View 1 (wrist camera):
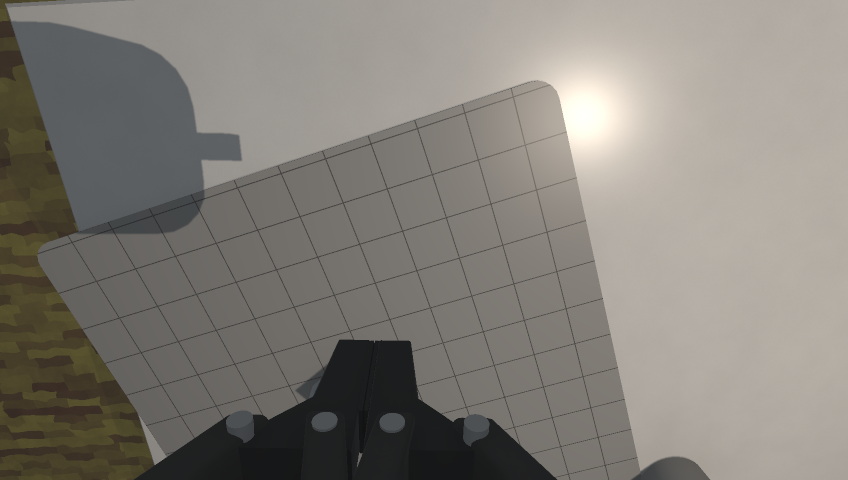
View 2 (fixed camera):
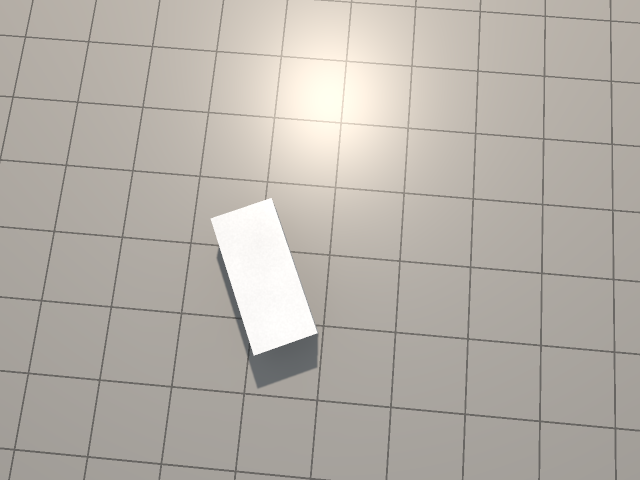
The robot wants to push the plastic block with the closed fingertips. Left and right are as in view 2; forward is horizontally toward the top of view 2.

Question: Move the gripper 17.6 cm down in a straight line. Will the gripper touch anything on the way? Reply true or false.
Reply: true
